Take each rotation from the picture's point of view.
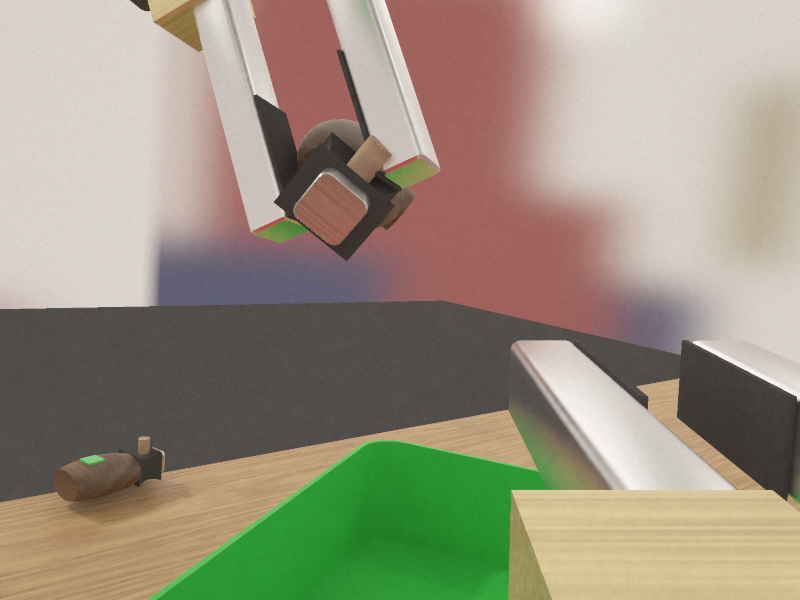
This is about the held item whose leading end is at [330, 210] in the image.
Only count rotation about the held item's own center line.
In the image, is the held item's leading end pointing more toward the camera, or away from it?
Toward

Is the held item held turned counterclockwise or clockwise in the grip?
Counterclockwise
